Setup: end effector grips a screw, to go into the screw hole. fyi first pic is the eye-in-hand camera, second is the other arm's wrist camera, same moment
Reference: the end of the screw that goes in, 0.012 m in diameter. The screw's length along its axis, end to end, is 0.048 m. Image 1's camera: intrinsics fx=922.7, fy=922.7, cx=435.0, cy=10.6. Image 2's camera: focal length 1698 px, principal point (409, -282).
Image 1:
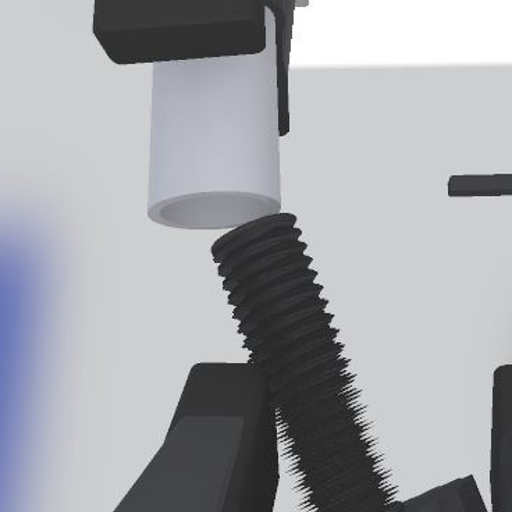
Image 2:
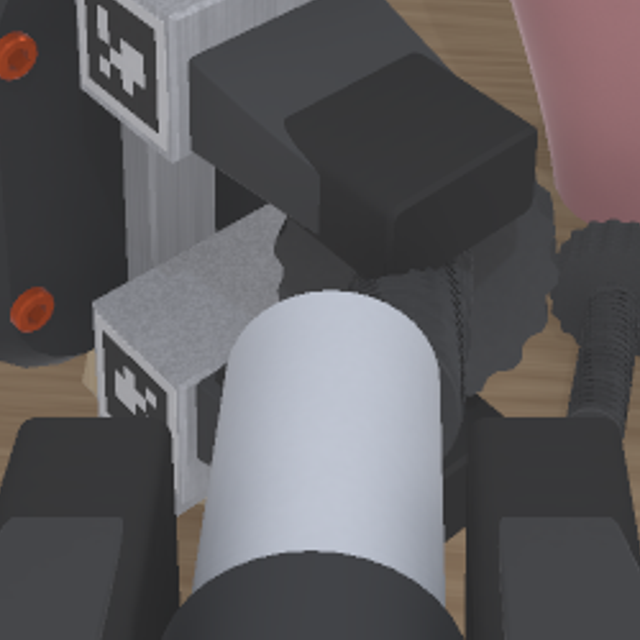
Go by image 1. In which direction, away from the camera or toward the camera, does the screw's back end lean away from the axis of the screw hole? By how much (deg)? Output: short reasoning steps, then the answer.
If it were straight, the screw would be seen about 75° from end-on
It's seen about 76° from end-on
Its back end leans 76 - 75 = 1° away from the camera, so its leading end points toward the camera
Answer: Away, 1°
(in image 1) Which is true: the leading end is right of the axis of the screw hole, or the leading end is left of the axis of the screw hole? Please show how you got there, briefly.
Leading end at (252, 231), screw hole at (215, 211)
Gap along the axis ≈ 1.8 mm
Pushed straight in, it lands at (252, 217)
Its miss has a component of 37.4 px right
Scale that way ≈ 7.95 px/mm
Offset = 37.4 / 7.95 = 4.7 mm
Answer: Right
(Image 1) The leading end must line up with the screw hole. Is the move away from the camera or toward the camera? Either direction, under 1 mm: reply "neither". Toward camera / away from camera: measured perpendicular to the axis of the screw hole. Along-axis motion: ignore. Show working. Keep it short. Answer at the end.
Image 1: leading end at (252, 231), screw hole at (215, 211)
Image 2: leading end at (388, 410), screw hole at (332, 382)
Let g be the gap along the axis, d the offset away from image 1's camera, and s the offset to the right in image 1
s ≈ 4.7 mm
In image 1 it looks 2.8 mm out along the axis: 0.96 g + 0.29 d - 0.01 s = 2.8
In image 2 it looks 4.6 mm across the axis (right is positive): 0.98 d + 0.21 s = 4.6
Solving: g = 1.9 mm, d = 3.7 mm
Answer: Toward
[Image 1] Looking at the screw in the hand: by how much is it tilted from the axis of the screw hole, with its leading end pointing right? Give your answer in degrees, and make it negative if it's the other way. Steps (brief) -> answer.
Leading end at (252, 231)
30 mm back along its center line: (337, 466)
If it were straight, that would be at (257, 489)
The difference has a component of 80.8 px right
At about 8.7 px/mm, that's 80.8 / 8.7 = 9.3 mm
Its back end leans asin(9.3 / 30) = 18° that way, so its leading end points left
Answer: -18
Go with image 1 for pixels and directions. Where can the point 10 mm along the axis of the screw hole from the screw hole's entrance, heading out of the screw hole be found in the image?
(215, 292)
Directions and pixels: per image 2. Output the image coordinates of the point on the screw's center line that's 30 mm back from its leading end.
(411, 286)
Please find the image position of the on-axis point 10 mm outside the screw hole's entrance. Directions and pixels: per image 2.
(338, 301)
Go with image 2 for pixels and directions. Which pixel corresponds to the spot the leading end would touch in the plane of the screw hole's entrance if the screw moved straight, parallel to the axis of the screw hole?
(388, 426)
